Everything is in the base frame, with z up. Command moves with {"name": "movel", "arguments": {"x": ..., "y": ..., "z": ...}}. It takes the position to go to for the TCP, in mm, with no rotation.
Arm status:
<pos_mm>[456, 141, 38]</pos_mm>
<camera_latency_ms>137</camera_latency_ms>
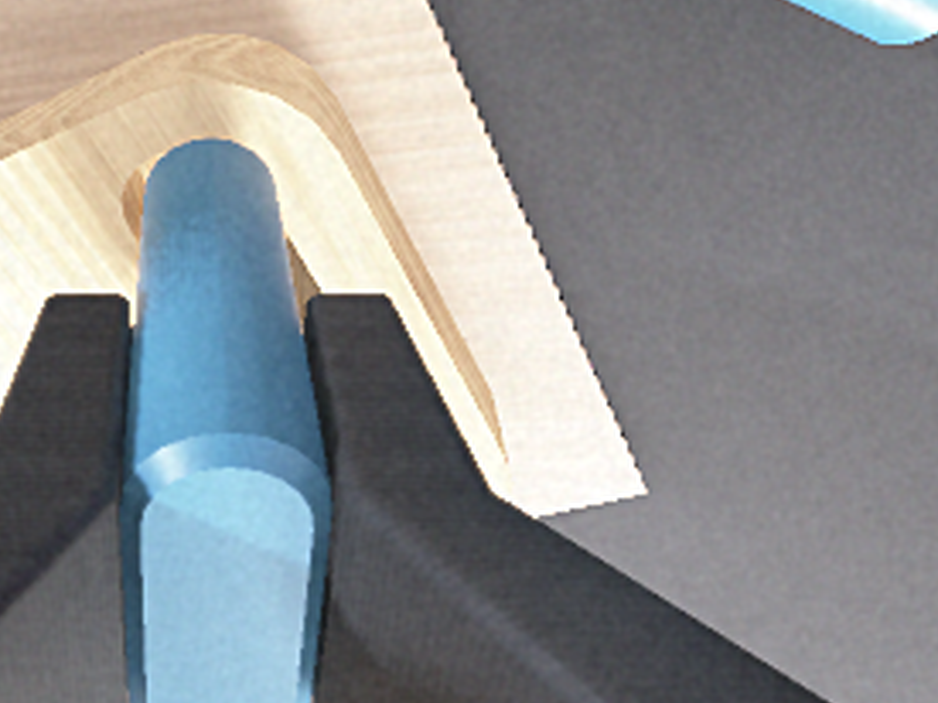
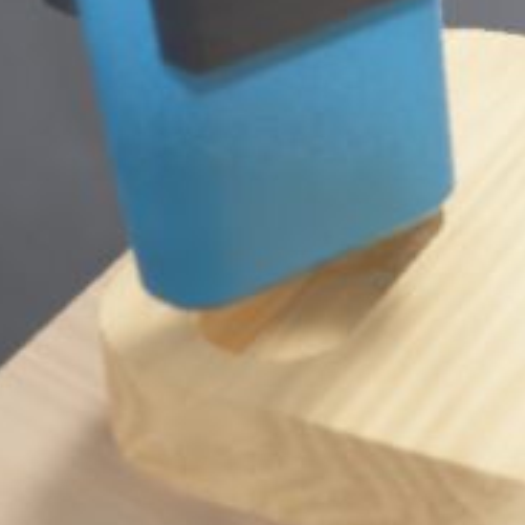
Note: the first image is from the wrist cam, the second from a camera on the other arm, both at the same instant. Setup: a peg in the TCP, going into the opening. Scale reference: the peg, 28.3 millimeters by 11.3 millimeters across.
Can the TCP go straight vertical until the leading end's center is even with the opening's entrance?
{"name": "movel", "arguments": {"x": 456, "y": 141, "z": 34}}
